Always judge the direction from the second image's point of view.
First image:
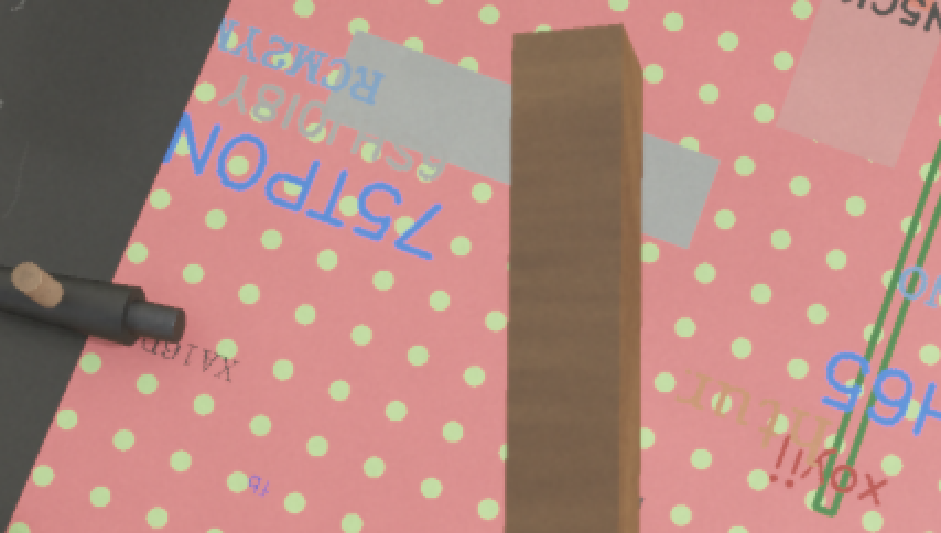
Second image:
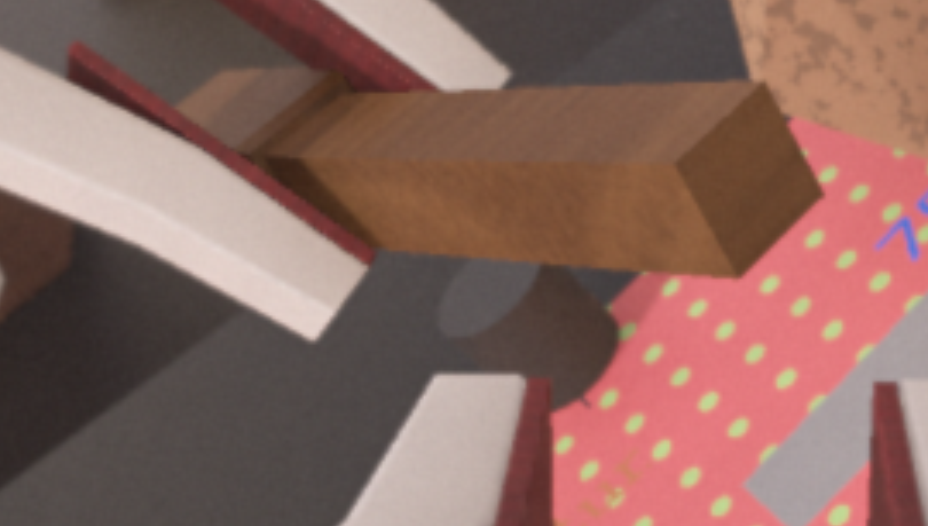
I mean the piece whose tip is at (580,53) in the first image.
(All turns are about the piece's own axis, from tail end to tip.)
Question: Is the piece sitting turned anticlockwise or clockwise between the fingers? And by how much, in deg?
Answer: clockwise, 14°

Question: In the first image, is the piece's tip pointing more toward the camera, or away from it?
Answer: away

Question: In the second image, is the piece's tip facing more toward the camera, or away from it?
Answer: toward
